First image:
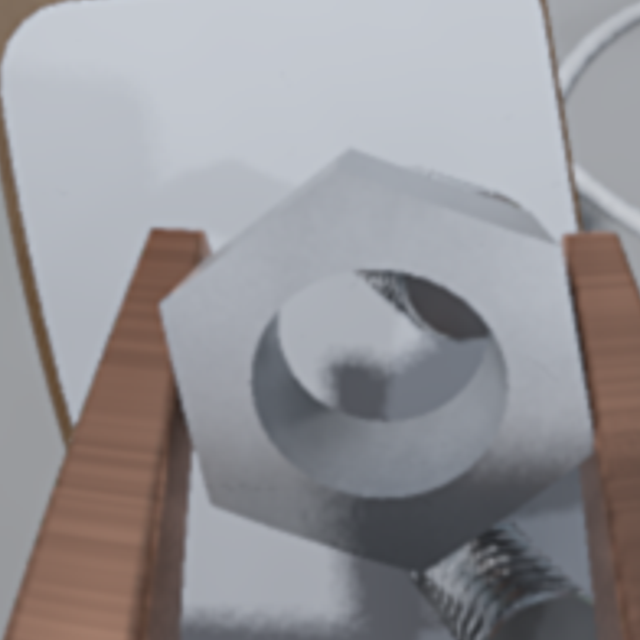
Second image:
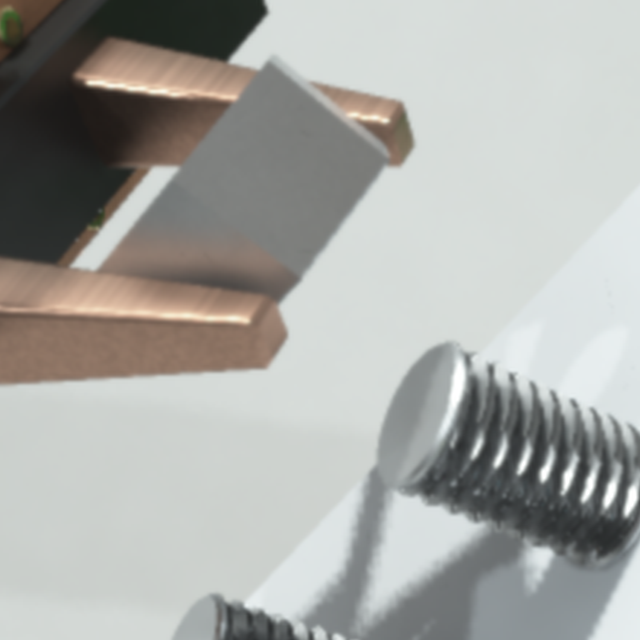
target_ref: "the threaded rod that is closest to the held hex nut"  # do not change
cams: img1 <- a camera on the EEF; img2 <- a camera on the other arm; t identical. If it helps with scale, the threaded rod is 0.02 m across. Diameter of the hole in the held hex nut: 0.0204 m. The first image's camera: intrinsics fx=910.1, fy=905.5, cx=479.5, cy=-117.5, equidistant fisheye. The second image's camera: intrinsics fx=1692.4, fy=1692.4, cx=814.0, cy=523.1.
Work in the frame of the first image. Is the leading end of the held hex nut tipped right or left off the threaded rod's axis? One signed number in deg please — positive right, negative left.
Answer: 18
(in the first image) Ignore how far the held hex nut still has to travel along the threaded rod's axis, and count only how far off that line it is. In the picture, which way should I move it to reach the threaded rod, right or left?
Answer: right
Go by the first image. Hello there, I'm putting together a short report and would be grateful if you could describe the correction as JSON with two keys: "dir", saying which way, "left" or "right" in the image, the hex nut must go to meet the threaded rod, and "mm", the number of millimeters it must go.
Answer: {"dir": "right", "mm": 16.4}
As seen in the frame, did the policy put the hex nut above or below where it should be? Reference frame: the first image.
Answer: Below
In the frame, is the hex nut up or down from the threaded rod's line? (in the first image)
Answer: It's down from the line in the frame.
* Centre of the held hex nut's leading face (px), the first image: (383, 328)
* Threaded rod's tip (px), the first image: (476, 269)
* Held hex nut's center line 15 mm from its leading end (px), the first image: (379, 380)
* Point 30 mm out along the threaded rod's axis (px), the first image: (602, 334)
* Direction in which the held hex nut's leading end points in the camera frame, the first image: [-0.08, 0.19, 0.98]
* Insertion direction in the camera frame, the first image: [-0.38, 0.18, 0.91]
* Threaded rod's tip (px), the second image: (415, 413)
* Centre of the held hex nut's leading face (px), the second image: (305, 255)
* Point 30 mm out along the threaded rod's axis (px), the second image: (178, 311)
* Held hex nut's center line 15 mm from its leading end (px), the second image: (199, 173)
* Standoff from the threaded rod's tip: 16.5 mm
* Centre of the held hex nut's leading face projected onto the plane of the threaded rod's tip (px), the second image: (424, 311)
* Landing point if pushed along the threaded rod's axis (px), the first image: (342, 288)
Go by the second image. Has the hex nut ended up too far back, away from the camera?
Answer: Yes
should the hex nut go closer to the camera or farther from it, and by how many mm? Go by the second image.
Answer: closer to the camera, 11.2 mm
